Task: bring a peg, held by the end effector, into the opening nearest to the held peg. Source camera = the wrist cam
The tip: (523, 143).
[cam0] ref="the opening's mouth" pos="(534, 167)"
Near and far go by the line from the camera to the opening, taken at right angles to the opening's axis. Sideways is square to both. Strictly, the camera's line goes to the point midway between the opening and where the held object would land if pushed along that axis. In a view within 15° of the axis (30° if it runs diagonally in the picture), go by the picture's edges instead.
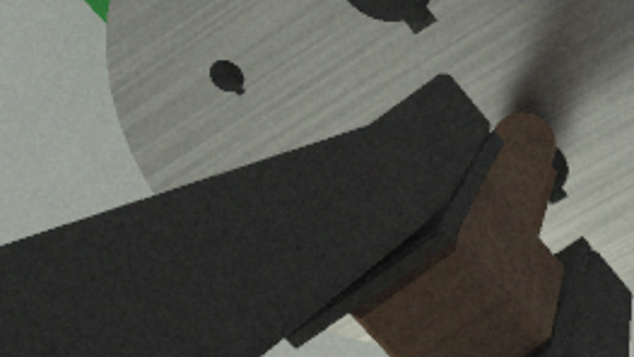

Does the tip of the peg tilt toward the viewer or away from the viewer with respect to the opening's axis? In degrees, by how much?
12 degrees away
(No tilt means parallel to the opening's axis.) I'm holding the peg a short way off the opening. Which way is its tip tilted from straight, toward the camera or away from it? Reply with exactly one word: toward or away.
away
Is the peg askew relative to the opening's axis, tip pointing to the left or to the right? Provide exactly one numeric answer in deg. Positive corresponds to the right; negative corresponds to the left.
0
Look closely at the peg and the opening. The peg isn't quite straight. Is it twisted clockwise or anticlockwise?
anticlockwise
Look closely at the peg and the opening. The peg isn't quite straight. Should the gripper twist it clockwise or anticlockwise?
clockwise
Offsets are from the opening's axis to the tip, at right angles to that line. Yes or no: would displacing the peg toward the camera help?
No
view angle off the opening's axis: 29 degrees
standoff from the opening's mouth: 2.0 mm
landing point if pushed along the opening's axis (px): (526, 137)
